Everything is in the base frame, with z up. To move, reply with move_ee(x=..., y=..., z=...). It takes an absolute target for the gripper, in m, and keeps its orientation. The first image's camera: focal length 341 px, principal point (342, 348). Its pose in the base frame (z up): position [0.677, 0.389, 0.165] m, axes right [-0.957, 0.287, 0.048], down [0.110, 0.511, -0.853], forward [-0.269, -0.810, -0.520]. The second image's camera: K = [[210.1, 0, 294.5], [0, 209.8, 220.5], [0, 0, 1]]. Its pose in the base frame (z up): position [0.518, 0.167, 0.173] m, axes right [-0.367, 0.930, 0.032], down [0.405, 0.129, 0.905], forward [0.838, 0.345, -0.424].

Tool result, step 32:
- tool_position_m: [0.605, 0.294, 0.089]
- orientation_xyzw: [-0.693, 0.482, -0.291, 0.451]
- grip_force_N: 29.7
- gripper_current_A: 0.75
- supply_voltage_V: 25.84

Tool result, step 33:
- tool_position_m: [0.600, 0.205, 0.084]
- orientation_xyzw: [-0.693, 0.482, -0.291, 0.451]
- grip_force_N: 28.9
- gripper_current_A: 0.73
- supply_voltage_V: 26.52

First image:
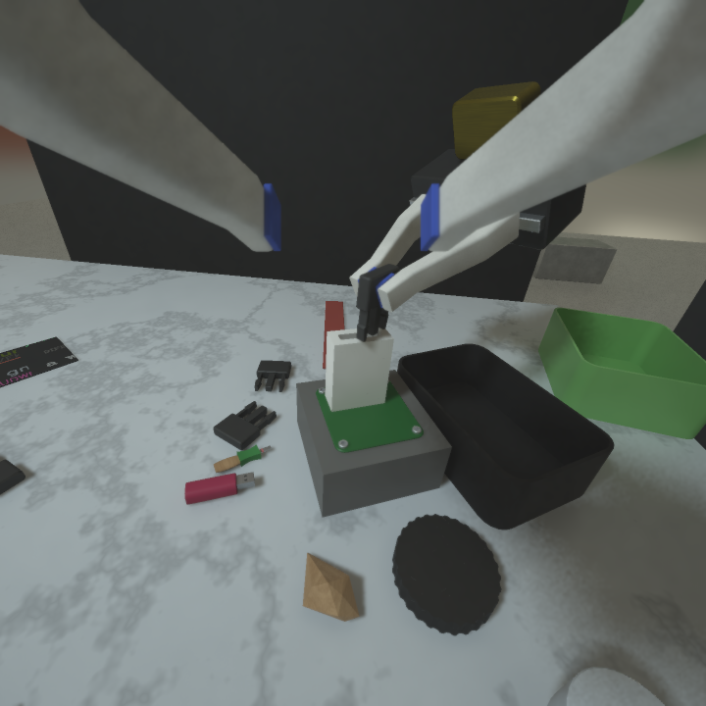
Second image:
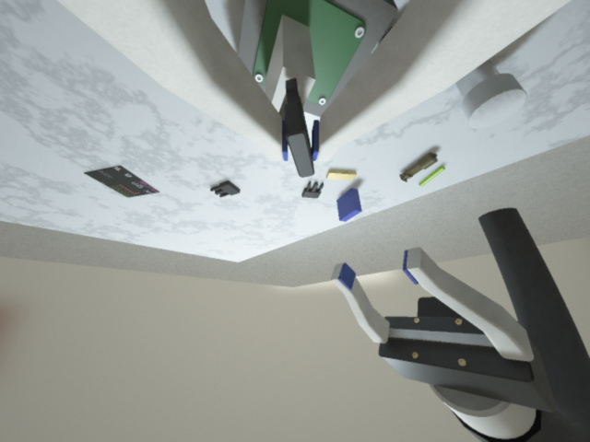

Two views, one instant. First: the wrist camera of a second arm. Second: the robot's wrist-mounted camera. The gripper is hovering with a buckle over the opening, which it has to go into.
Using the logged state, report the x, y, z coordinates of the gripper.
[0.600, 0.205, 0.084]

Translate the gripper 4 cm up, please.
move_ee(x=0.600, y=0.205, z=0.124)

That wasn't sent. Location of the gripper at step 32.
[0.605, 0.294, 0.089]
